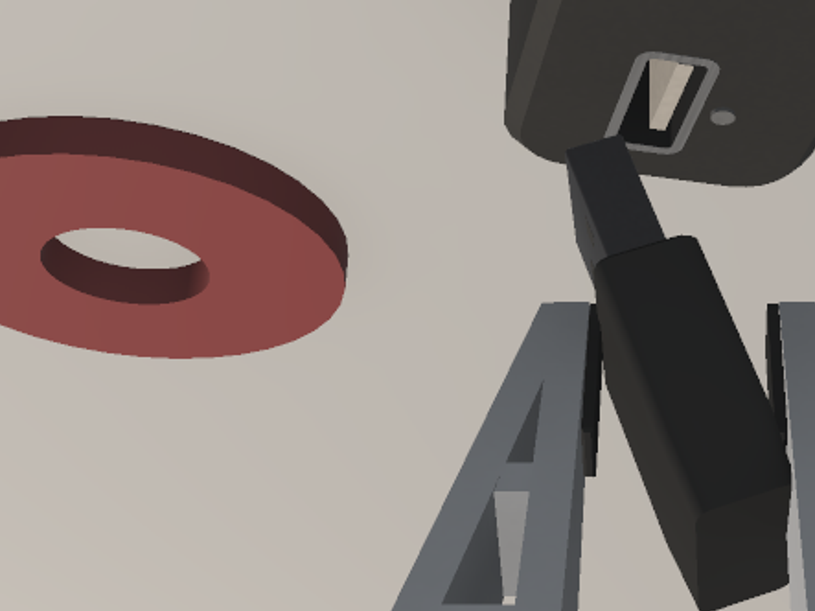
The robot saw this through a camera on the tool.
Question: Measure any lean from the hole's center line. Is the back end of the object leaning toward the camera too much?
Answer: Yes
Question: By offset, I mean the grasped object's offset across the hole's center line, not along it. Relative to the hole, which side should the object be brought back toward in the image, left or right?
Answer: Right
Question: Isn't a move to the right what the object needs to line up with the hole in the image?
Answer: Yes
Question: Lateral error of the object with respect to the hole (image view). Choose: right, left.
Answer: Left
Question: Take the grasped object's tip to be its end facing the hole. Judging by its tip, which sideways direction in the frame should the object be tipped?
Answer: Right
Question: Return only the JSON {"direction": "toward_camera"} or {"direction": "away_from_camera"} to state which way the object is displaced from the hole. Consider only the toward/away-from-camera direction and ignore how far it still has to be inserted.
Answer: {"direction": "toward_camera"}
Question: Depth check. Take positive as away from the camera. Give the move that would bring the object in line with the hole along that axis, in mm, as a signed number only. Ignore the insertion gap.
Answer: +1.5
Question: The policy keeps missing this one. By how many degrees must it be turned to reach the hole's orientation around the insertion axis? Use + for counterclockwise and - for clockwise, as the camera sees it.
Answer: -14°
